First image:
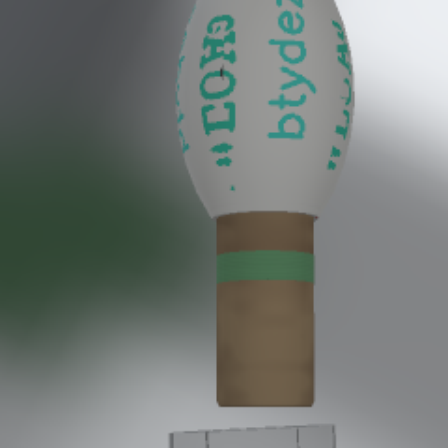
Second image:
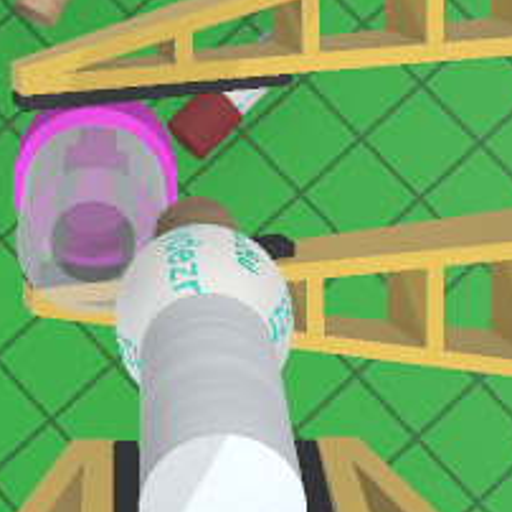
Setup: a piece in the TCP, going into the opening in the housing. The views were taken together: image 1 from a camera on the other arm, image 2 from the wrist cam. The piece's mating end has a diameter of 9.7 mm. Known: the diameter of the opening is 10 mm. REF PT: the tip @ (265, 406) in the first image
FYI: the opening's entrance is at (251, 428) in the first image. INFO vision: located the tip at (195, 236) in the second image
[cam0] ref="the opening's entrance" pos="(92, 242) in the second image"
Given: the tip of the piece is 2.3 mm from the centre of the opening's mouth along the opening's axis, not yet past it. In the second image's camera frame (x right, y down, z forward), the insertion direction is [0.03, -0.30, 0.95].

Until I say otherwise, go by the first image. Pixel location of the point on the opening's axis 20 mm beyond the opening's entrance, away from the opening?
(241, 243)
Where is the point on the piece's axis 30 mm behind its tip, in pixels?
(265, 105)
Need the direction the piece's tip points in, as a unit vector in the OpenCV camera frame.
[0.00, 1.00, -0.01]
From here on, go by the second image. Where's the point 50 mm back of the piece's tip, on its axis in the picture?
(209, 382)
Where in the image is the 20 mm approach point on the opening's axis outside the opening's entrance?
(90, 301)
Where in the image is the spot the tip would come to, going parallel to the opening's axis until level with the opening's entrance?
(194, 229)
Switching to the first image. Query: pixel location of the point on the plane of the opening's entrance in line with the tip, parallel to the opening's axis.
(266, 429)
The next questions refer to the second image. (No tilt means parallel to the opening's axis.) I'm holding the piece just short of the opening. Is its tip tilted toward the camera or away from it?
Away from the camera.
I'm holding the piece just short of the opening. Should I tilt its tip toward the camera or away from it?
Toward the camera.
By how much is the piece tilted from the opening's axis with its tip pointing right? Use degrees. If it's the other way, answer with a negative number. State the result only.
+1
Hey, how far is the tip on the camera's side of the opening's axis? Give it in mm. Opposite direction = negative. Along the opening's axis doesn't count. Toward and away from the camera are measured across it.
+1.0
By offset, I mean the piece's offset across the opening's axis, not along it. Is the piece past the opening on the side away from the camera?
No
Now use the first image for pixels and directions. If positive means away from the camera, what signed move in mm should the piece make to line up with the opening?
+11.8 mm
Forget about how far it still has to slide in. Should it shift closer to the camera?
No
